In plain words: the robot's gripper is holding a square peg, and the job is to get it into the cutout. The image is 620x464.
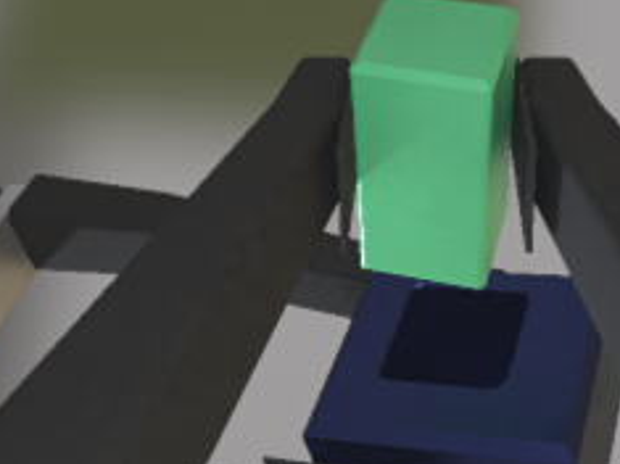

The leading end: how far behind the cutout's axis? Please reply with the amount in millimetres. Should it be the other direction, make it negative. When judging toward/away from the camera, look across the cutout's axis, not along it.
-4.3
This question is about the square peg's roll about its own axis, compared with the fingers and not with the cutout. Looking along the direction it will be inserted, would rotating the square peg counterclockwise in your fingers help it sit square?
Yes
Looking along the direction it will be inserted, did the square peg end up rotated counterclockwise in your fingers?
No
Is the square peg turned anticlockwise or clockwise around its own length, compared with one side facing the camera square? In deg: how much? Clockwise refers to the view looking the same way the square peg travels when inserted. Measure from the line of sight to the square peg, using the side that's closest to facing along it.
14 deg clockwise
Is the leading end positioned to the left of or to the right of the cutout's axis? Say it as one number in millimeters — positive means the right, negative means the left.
+1.2
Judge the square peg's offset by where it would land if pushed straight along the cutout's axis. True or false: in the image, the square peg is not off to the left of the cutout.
True
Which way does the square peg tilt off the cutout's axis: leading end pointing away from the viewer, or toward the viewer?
away
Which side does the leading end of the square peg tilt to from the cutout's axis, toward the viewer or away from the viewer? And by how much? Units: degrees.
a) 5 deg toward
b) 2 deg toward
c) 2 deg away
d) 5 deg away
d
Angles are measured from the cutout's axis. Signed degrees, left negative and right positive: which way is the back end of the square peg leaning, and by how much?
+11°
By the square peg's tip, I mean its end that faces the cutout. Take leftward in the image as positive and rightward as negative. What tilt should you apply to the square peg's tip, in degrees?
-11°
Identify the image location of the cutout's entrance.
[454, 332]
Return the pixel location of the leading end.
[436, 239]
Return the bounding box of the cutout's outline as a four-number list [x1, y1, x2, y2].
[376, 283, 529, 387]
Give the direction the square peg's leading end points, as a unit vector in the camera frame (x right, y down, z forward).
[0.01, 0.77, 0.64]
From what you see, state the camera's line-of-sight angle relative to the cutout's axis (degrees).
44
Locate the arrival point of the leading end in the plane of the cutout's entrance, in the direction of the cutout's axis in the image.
[465, 347]
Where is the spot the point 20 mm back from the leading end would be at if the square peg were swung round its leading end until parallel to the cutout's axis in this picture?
[410, 143]
